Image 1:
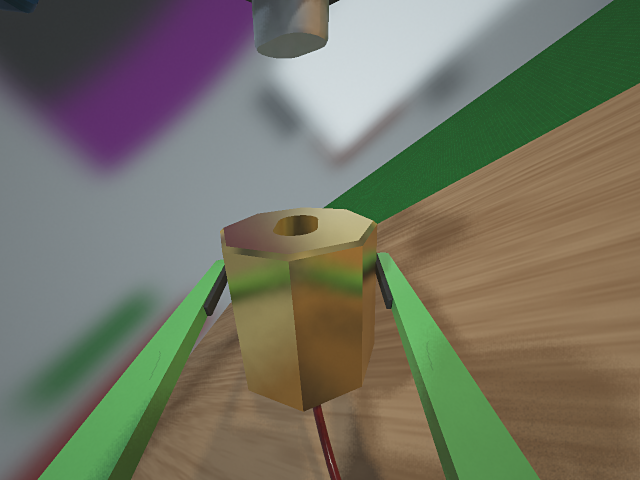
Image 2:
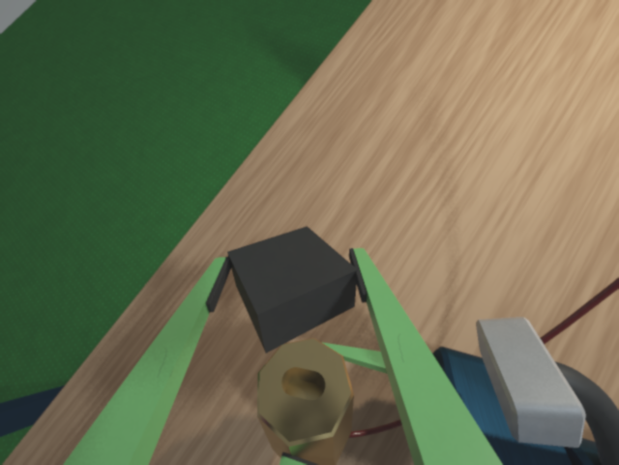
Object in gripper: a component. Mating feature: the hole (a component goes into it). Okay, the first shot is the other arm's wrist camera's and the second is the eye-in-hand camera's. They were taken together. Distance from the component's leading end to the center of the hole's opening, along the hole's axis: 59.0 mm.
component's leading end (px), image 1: (290, 47)
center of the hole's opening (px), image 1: (296, 224)
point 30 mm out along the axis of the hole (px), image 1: (290, 143)
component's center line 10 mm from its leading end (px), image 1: (289, 8)
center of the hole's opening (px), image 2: (303, 382)
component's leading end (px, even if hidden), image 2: (294, 320)
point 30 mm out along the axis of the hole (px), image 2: (298, 356)
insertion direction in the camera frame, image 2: [0.07, 0.83, 0.55]
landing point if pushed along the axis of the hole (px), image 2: (304, 378)
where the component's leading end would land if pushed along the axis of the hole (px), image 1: (303, 223)
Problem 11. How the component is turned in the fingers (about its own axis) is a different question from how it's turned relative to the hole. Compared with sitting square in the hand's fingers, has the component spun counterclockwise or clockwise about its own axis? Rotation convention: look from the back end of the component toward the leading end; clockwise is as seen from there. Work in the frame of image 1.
counterclockwise
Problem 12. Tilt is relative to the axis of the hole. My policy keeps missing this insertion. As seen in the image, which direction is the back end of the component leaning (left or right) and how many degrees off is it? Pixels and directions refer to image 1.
Right, 3.1 degrees
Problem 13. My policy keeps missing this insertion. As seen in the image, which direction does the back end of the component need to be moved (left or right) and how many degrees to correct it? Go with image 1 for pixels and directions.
Left, 3.1 degrees
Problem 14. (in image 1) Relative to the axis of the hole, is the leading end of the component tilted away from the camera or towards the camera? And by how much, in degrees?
1.5° away
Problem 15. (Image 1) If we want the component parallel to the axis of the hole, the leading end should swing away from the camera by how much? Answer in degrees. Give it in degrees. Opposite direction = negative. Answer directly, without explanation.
-1.5
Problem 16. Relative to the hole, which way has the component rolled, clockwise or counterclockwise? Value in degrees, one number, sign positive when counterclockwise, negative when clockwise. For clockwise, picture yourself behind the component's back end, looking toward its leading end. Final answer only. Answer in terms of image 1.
+43.2
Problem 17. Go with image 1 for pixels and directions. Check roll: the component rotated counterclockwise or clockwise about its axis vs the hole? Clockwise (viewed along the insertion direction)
counterclockwise
